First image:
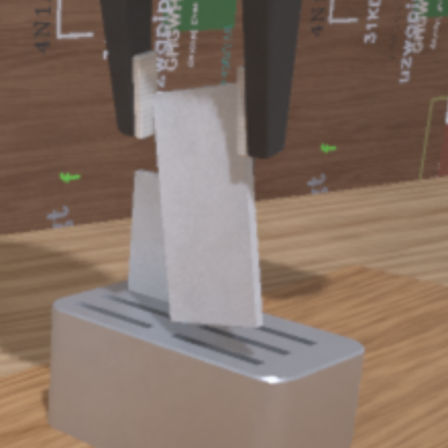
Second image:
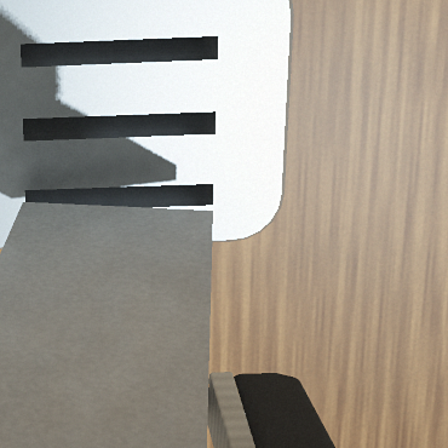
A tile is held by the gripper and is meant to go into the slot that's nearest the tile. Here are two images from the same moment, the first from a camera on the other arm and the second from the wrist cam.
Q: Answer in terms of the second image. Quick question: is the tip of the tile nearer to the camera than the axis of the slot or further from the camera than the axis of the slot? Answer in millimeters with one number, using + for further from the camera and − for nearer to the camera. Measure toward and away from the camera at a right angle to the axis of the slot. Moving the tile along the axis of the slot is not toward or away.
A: -1
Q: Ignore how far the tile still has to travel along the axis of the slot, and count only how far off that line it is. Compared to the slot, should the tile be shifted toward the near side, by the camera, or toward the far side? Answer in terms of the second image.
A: Toward the far side, 1 mm.
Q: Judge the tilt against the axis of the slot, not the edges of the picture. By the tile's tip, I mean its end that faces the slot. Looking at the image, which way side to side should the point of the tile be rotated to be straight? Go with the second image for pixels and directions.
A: Left
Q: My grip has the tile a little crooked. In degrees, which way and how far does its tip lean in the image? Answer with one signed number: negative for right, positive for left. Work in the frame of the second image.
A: -11°
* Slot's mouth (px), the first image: (216, 348)
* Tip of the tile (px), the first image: (215, 323)
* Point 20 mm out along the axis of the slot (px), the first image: (222, 276)
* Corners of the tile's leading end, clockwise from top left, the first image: (170, 321), (177, 319), (262, 326), (256, 328)
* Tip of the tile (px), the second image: (116, 213)
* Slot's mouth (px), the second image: (119, 197)
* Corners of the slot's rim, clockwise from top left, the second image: (25, 190), (213, 183), (213, 205), (25, 211)
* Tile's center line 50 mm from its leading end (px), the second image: (71, 406)
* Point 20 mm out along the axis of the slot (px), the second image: (136, 256)
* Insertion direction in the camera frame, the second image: [0.03, -0.33, 0.94]
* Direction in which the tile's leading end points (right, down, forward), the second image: [0.23, -0.32, 0.92]
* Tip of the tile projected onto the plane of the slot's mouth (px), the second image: (111, 196)
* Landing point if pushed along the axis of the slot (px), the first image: (213, 347)
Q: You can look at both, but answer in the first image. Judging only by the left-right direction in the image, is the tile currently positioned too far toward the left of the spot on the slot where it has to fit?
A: Yes
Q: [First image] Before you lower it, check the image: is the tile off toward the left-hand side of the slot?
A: Yes
